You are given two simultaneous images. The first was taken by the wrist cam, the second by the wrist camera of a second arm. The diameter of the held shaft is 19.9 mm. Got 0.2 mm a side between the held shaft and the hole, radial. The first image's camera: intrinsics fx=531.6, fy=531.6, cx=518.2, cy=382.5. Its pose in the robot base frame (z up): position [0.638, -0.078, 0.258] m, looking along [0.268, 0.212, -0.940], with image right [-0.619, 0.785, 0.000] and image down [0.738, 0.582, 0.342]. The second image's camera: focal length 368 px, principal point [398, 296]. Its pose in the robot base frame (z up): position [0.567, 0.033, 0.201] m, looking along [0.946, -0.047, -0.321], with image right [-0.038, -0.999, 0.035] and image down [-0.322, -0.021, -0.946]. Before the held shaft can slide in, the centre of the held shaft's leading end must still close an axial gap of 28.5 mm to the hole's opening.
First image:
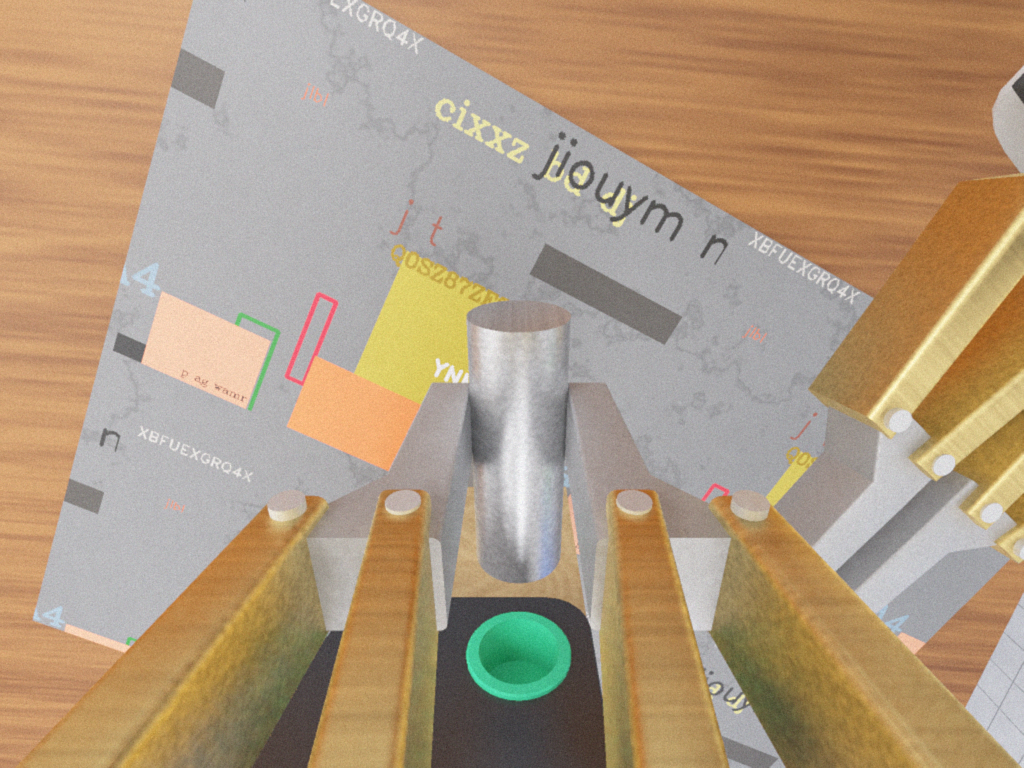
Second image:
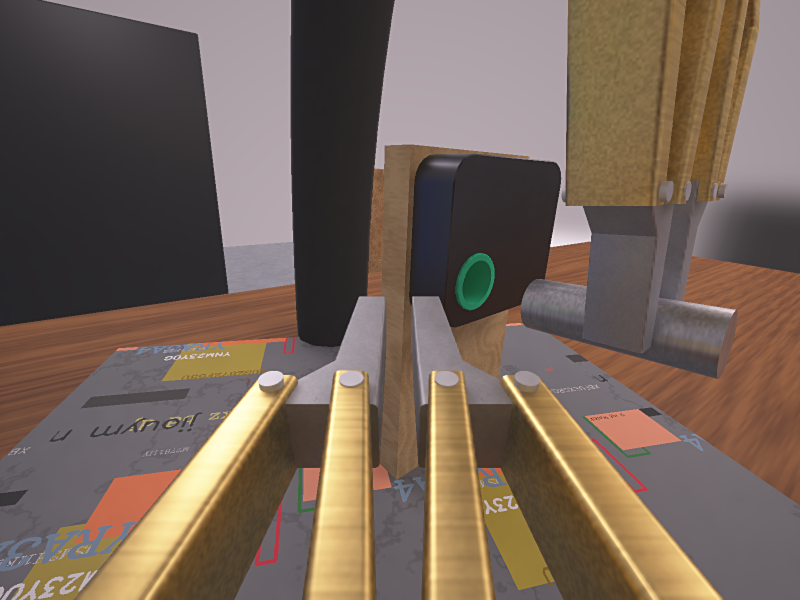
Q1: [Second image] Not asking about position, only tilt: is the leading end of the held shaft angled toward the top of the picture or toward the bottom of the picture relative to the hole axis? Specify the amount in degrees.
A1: 5° down

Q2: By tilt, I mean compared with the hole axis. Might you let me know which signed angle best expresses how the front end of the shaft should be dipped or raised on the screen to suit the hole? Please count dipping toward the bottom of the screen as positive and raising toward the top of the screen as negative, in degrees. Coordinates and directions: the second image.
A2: -5°

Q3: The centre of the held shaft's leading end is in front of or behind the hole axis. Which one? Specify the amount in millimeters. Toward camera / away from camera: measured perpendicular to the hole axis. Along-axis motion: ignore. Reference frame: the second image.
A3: 0.6 mm behind

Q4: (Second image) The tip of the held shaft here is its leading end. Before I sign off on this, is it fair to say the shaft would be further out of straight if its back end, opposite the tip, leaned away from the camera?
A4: No

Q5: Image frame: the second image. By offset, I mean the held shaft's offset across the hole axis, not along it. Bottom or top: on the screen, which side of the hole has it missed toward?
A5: bottom

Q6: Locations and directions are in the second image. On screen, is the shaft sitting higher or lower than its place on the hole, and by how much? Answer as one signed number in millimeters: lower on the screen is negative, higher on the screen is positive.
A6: -1.5 mm
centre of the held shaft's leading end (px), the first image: [518, 551]
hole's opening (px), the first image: [518, 649]
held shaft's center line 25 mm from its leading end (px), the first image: [518, 462]
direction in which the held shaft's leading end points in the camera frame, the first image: [0.00, 0.91, 0.42]
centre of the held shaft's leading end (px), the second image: [534, 303]
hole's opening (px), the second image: [477, 282]
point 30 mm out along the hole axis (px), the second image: [538, 300]
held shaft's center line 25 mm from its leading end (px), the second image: [601, 317]
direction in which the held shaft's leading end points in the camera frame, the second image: [-0.65, -0.18, 0.74]
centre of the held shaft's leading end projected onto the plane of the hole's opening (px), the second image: [477, 285]
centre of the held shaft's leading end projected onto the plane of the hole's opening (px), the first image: [518, 644]
